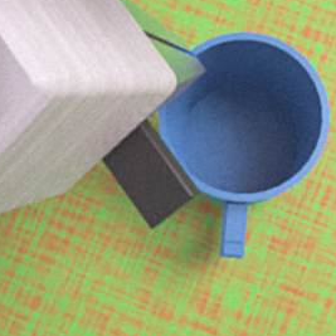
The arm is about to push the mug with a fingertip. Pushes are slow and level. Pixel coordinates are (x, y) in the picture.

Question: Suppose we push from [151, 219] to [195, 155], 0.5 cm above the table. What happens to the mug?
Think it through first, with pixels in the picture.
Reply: In the picture, it goes mostly up.
The center of mass is at [240, 143]. Projected to the push's height, it's at [239, 151].
The push's line passes left of the center of mass.
Pushing up, left of the center of mass, turns it clockwise.
Answer: It slides, and turns clockwise by about 10° (seen from above).
